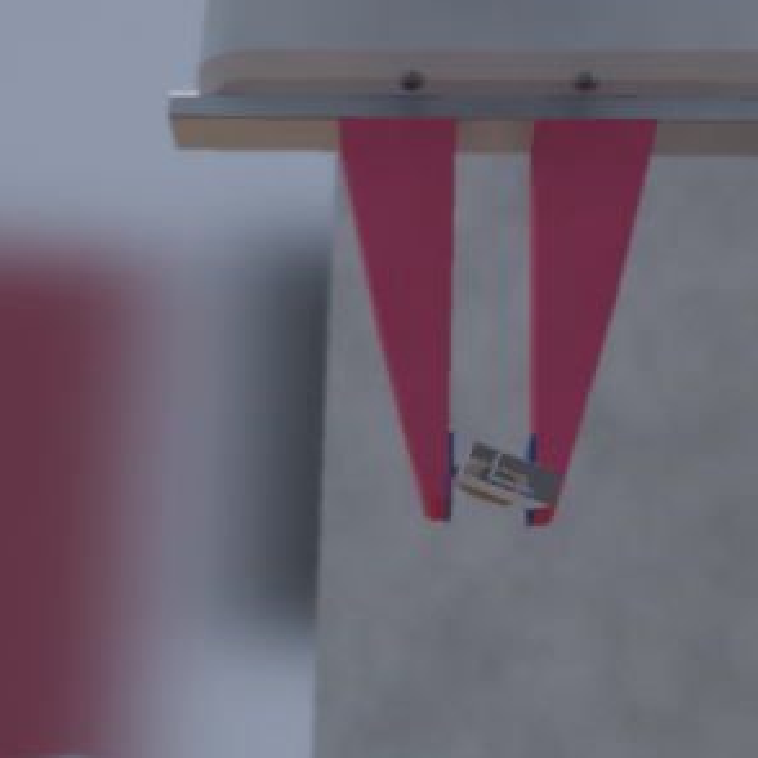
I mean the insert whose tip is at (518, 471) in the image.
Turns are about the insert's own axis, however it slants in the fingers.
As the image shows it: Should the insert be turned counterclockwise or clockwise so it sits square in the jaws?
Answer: counterclockwise
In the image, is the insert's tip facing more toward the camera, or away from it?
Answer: toward
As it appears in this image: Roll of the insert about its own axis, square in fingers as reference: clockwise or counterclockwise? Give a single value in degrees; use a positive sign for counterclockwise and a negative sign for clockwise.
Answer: -19
